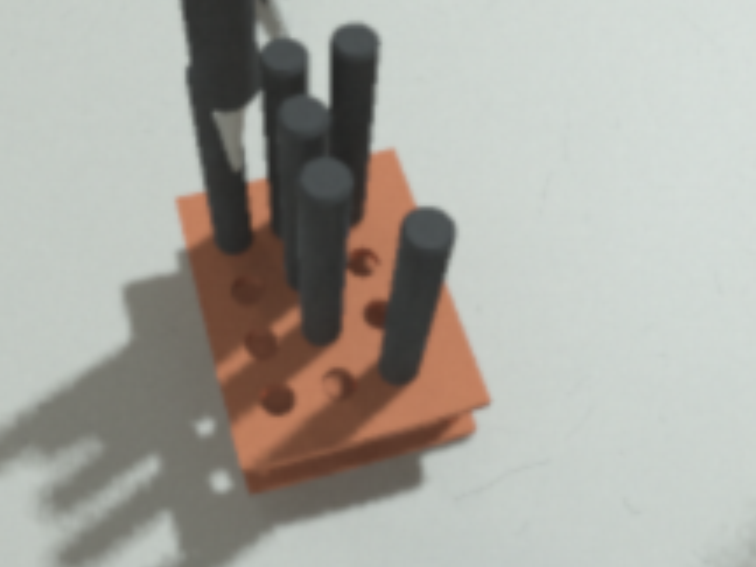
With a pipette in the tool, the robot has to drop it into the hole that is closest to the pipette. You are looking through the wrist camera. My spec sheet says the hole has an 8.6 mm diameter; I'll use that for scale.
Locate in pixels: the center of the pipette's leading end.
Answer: (236, 167)
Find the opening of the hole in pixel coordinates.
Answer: (262, 343)
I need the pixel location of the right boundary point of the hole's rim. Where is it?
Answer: (279, 341)
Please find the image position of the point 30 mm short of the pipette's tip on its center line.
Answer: (224, 60)
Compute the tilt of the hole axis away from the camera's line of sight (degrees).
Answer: 22 degrees
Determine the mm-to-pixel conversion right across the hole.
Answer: 4.1
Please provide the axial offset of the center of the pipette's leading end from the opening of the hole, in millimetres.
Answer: 81.6 mm
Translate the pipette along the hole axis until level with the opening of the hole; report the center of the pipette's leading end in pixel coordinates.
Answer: (258, 343)
